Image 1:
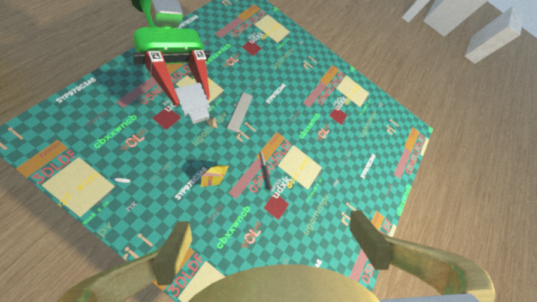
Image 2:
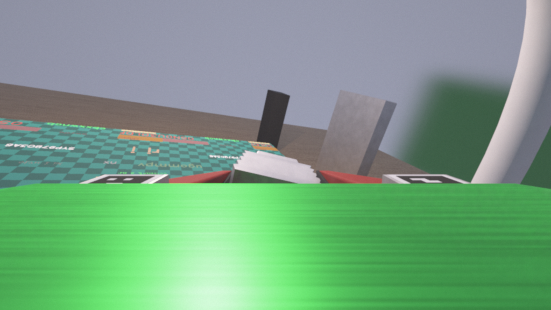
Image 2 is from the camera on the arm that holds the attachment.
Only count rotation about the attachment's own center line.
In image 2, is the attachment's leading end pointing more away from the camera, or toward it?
Away

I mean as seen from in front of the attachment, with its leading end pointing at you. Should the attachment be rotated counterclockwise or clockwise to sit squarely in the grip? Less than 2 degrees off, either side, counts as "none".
Clockwise

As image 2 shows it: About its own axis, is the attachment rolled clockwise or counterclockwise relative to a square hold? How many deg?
Clockwise, 14 degrees
